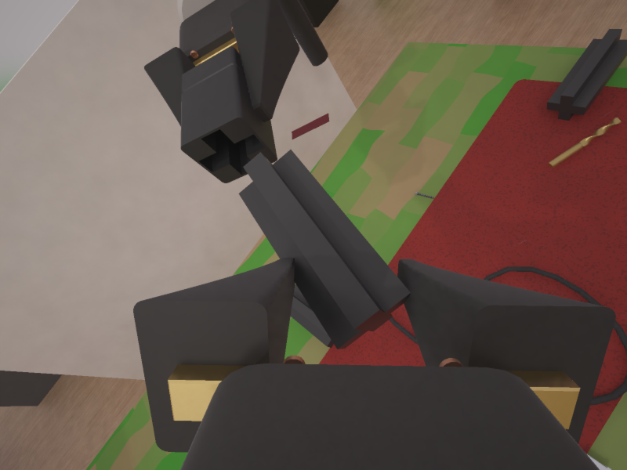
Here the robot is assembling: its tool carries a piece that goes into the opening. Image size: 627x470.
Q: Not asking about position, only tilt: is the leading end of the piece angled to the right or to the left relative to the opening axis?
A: Left

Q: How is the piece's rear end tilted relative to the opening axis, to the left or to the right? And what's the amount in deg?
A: Right, 21 degrees

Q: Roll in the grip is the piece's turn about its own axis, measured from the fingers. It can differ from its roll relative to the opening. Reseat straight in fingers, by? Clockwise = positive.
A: +24°

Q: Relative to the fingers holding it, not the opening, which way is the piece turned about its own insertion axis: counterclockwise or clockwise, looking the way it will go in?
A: Counterclockwise

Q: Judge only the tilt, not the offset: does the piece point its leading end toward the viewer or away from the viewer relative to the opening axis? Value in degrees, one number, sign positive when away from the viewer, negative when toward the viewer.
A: 7

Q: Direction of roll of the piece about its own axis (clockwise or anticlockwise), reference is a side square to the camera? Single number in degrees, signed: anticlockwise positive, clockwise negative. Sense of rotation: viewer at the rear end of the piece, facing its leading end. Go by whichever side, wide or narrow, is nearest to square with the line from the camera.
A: 7

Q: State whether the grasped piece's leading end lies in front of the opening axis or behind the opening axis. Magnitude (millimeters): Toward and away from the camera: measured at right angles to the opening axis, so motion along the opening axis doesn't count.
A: In front, 3.5 mm

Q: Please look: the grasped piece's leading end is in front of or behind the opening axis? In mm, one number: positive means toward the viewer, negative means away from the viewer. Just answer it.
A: 3.5

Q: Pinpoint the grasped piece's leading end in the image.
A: (269, 176)

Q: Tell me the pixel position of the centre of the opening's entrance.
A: (231, 154)

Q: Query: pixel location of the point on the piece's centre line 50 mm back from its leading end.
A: (319, 244)

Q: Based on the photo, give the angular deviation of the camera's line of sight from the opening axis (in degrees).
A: 47 degrees

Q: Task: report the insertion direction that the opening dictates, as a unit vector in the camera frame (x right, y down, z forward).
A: [-0.19, -0.87, 0.46]

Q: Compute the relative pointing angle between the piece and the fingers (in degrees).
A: 51 degrees

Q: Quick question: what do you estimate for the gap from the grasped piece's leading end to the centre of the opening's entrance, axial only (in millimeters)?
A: 20.9 mm

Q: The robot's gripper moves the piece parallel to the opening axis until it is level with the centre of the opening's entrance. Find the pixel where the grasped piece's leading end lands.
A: (265, 147)

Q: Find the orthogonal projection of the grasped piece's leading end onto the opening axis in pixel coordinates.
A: (234, 183)

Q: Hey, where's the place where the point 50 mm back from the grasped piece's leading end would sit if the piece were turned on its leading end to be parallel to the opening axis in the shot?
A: (282, 260)
